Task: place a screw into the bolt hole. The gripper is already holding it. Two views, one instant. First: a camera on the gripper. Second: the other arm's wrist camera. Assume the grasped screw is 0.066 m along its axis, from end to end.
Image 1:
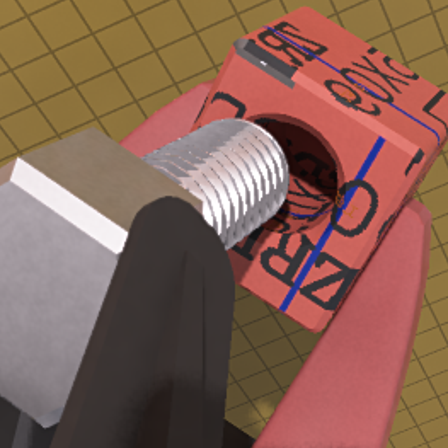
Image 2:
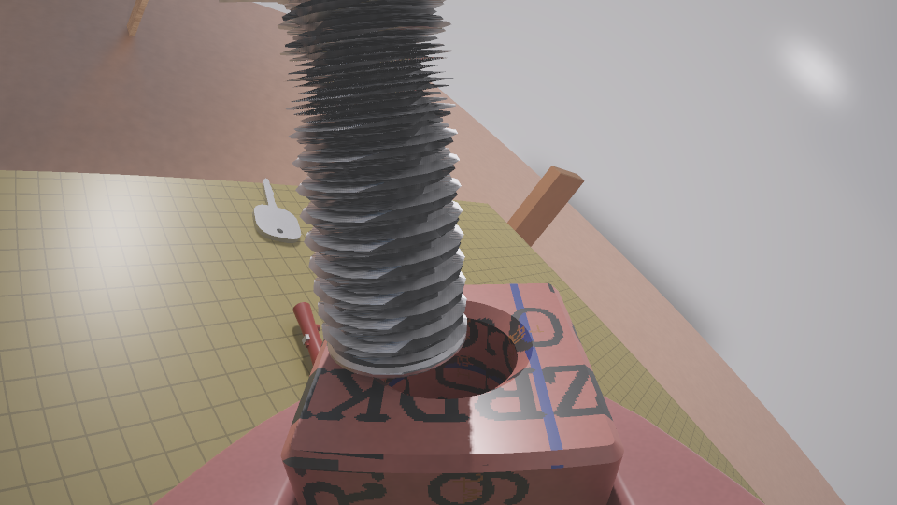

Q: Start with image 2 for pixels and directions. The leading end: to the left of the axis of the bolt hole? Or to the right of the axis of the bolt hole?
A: left
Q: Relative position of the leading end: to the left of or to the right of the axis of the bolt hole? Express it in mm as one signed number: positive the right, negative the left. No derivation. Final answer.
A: -7
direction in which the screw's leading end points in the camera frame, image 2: [0.06, 0.93, 0.37]
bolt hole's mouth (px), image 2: [444, 341]
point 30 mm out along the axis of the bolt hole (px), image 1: [209, 241]
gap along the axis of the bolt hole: 2 mm
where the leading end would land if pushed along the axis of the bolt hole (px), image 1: [242, 168]
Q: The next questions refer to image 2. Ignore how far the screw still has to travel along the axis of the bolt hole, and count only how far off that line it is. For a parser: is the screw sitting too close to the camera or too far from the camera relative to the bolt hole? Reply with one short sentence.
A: It is too close to the camera.
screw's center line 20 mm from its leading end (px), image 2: [379, 197]
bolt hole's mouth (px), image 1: [277, 182]
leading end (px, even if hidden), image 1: [239, 171]
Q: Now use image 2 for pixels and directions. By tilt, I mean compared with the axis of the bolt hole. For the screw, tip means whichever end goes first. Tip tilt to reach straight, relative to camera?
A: 2° away from the camera.
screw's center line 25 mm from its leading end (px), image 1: [174, 211]
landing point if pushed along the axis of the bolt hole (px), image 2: [397, 348]
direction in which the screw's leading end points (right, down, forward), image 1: [0.33, -0.30, 0.90]
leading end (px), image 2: [397, 338]
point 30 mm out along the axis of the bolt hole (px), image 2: [440, 125]
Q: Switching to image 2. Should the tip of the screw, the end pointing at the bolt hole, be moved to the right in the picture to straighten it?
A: No
